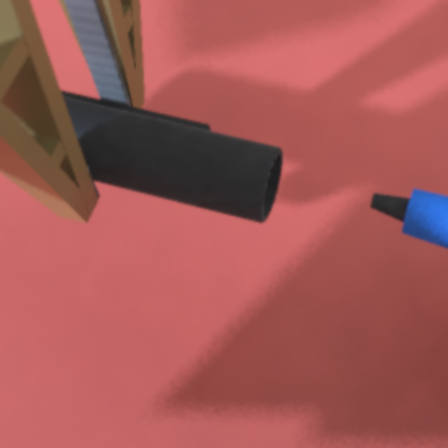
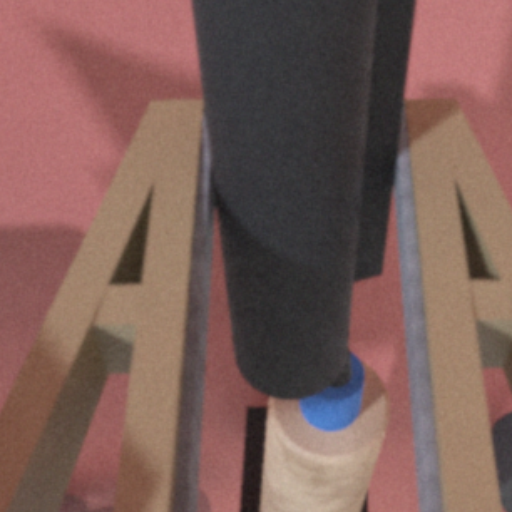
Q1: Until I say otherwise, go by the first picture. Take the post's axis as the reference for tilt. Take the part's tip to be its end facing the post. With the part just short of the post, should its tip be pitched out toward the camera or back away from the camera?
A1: Out toward the camera

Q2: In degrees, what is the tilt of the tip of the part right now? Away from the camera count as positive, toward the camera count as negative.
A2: +2.3°

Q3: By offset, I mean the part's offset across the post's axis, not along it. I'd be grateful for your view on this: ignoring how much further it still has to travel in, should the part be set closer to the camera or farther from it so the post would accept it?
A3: farther

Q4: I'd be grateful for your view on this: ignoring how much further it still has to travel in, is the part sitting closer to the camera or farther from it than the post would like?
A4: closer

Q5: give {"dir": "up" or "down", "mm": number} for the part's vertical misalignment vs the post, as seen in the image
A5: {"dir": "down", "mm": 1.9}

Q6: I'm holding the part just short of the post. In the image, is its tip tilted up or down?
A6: Up

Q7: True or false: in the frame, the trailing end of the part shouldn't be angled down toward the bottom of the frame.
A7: True
